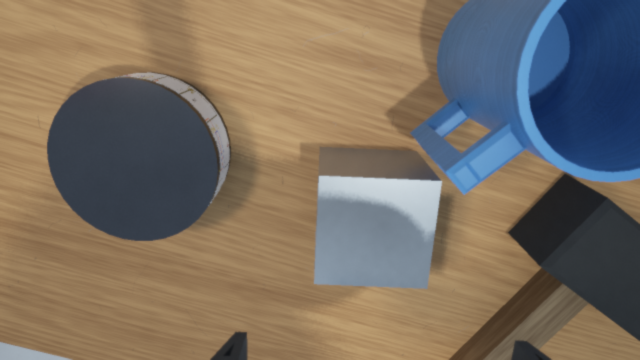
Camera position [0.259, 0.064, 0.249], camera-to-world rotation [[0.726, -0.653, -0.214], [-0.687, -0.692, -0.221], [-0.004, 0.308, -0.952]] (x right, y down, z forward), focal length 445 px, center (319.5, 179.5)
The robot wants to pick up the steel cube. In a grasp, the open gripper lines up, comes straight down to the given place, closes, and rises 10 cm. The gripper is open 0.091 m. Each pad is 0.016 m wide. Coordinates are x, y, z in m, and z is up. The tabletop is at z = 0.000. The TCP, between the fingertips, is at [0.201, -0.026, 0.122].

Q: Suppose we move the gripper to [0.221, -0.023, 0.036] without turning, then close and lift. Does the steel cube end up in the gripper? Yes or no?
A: Yes

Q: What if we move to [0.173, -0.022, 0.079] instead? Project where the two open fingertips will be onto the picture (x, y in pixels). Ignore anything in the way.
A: [211, 317] and [415, 323]

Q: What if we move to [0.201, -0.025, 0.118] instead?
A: [248, 343] and [505, 351]

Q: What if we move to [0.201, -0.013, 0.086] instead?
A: [238, 274] and [458, 281]
